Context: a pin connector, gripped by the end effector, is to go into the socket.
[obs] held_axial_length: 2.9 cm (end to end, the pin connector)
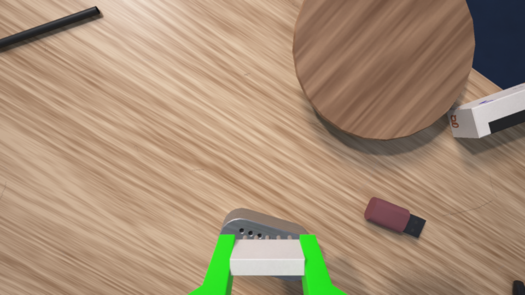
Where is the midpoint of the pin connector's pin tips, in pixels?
(267, 237)

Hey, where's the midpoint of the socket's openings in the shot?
(259, 235)

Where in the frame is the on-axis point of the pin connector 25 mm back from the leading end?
(267, 262)

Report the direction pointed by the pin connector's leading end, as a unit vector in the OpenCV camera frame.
[0.00, -0.06, 1.00]

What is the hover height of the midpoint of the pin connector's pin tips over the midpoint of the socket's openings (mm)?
23.6 mm

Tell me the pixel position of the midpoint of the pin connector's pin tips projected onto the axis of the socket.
(260, 256)

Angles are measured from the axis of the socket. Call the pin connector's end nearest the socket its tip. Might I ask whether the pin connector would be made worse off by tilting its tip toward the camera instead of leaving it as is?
No

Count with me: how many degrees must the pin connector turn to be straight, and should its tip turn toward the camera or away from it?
2 degrees, toward the camera.

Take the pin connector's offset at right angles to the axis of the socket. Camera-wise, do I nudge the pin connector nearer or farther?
farther

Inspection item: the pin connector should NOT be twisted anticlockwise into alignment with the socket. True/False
True
